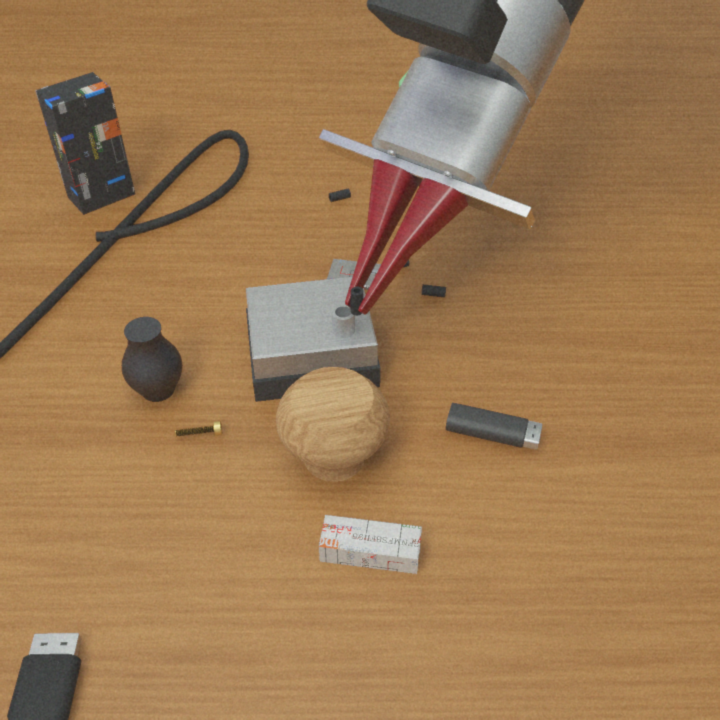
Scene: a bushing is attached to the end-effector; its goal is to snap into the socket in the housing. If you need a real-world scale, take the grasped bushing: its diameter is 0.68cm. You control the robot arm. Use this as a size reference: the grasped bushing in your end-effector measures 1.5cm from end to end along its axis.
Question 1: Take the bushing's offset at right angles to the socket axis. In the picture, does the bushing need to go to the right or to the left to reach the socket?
It needs to go to the left.
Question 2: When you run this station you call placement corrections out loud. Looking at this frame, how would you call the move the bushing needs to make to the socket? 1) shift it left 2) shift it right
1
